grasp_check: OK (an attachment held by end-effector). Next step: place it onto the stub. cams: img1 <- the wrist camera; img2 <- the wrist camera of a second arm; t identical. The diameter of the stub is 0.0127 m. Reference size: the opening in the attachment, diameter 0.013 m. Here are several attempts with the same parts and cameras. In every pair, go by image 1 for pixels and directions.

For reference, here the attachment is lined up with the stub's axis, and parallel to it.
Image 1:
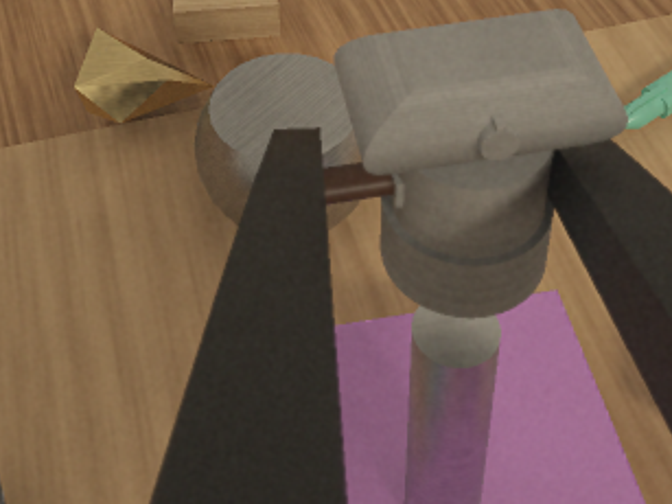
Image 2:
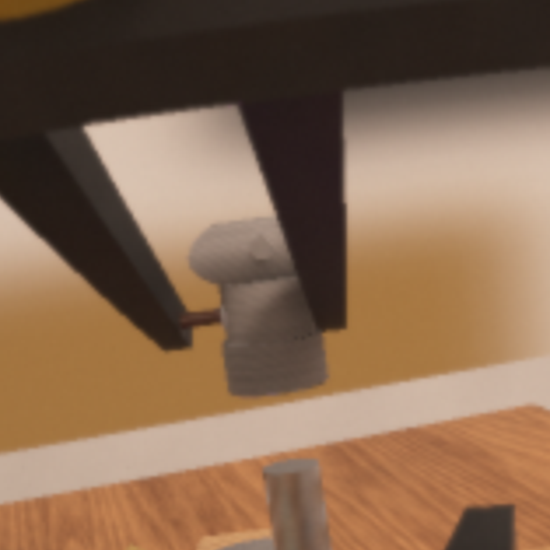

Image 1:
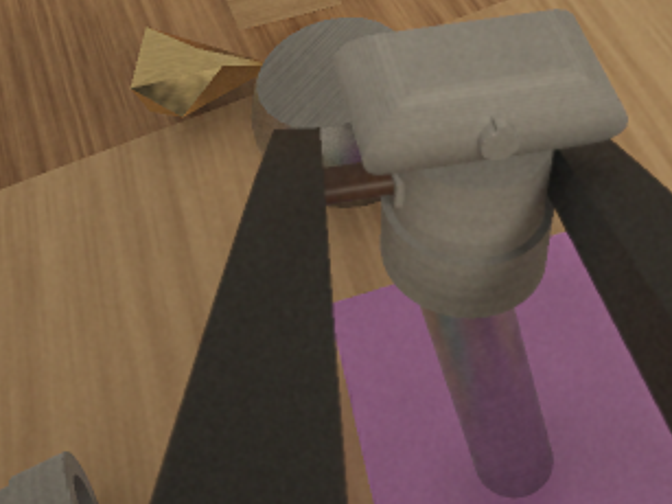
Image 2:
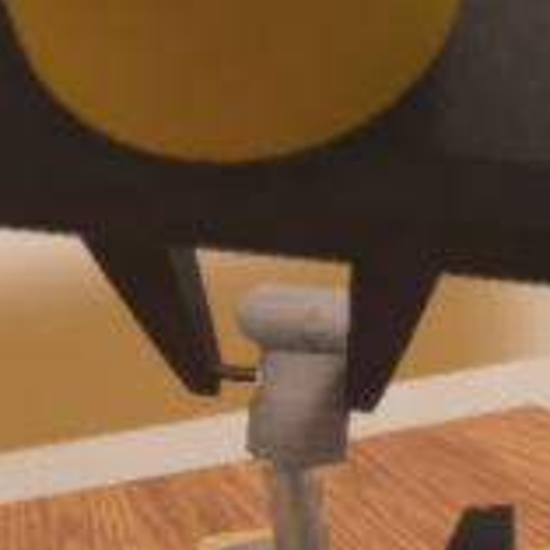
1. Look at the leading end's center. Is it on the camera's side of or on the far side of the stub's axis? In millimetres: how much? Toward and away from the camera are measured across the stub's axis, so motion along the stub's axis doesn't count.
0 mm

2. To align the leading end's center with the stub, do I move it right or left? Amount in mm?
Left, 2 mm
